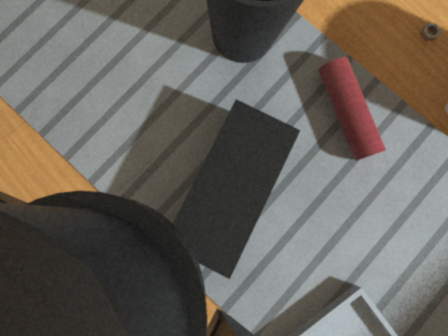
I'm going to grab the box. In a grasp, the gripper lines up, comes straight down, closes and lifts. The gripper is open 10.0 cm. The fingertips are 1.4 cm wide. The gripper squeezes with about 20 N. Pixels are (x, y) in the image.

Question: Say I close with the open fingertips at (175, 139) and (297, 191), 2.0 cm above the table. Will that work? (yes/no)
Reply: yes
